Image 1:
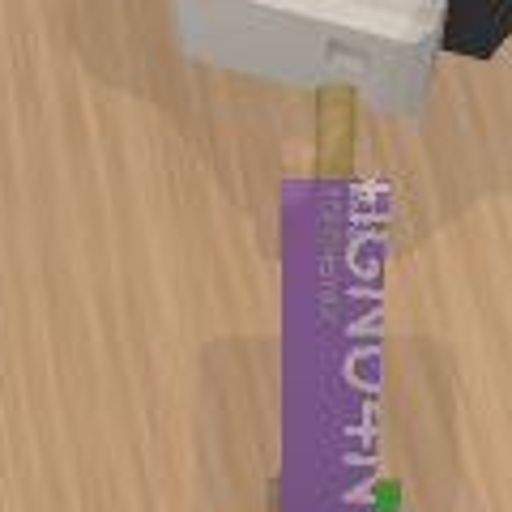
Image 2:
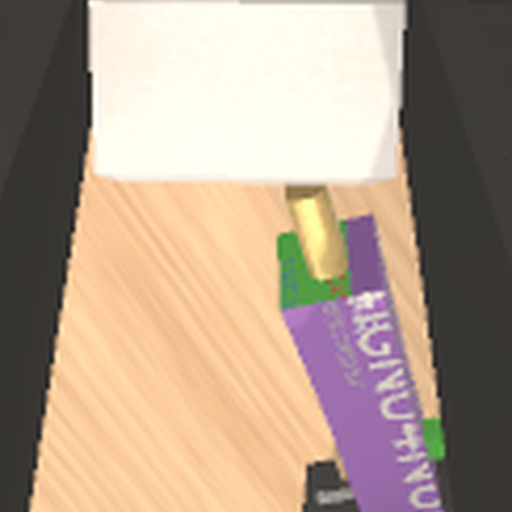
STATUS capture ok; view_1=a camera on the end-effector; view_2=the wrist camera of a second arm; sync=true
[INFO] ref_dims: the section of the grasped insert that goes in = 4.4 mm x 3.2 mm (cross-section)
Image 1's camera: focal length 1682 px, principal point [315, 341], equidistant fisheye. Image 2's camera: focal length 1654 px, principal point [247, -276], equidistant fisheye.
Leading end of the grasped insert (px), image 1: [336, 90]
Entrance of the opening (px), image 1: [347, 56]
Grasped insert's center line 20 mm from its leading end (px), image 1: [331, 333]
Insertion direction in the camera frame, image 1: [0.29, -0.92, 0.26]
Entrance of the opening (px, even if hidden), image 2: [304, 147]
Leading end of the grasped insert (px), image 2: [303, 183]
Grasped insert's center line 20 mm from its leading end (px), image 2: [357, 353]
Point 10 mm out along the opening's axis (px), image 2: [301, 251]
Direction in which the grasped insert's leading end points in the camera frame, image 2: [-0.26, -0.89, -0.37]
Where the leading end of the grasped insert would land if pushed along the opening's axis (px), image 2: [304, 148]
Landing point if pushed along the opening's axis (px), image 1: [347, 56]
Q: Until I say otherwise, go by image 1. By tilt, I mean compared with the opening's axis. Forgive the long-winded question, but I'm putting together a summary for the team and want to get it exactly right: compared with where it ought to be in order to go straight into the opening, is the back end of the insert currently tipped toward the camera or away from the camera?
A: Away
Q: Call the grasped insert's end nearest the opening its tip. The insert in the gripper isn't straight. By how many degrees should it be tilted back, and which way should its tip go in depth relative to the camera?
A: 5°, tip away from the camera
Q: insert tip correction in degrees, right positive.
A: 16
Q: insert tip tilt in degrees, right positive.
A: -16
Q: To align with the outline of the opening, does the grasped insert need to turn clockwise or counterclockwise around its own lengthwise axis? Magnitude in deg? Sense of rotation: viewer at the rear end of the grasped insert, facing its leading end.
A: Can't tell exactly from this view: probably between 15° clockwise and 20° counterclockwise. A closer look or another angle would help.
